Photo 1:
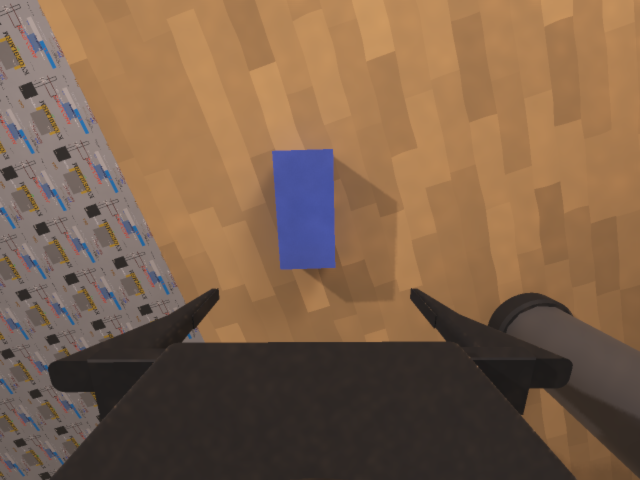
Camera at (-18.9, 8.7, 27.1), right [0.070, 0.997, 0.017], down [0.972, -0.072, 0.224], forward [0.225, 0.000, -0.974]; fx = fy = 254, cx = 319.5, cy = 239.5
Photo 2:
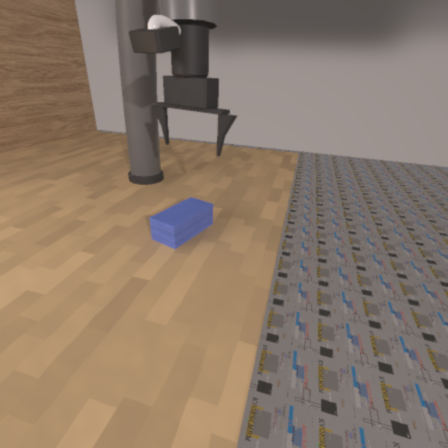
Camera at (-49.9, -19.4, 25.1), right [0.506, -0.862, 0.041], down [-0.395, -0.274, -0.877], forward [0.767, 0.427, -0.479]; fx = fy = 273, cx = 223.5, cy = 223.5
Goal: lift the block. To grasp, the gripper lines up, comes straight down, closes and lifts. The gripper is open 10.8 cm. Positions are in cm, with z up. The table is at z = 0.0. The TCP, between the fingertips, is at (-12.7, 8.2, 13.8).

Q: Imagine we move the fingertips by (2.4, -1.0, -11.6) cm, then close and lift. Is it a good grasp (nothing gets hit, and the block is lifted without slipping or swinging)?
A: No.

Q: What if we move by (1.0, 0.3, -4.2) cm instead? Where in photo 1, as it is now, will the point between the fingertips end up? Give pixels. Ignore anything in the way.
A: (320, 281)

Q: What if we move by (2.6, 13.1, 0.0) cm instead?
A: (540, 318)

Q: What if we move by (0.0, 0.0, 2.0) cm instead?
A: (315, 310)

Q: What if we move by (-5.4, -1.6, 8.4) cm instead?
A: (211, 228)
